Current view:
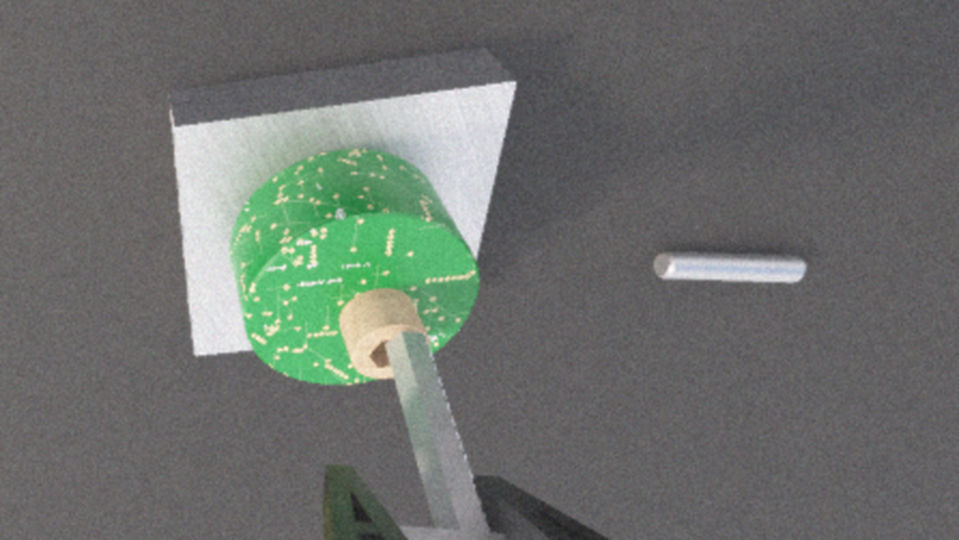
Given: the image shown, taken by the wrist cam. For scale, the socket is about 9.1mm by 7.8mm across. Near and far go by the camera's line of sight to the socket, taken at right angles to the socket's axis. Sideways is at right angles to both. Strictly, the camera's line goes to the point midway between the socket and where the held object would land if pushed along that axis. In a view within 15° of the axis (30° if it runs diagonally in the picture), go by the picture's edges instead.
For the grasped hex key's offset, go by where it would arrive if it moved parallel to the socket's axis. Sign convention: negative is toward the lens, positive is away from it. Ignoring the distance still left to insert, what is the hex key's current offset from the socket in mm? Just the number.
-3

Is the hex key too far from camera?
No

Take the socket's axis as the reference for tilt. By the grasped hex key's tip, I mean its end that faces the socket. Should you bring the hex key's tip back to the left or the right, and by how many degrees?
The left, 4.6°

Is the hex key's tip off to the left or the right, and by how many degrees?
The right, 4.6°

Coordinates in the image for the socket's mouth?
(391, 353)

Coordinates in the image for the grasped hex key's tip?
(406, 343)

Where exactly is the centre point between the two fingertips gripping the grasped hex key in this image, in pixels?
(410, 486)

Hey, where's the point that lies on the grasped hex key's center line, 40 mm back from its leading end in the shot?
(460, 523)

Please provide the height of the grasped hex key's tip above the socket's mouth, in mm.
1 mm

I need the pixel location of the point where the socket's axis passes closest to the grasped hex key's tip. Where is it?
(393, 358)

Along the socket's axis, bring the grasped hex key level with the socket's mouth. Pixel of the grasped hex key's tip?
(404, 338)

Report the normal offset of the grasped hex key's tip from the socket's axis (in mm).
4 mm
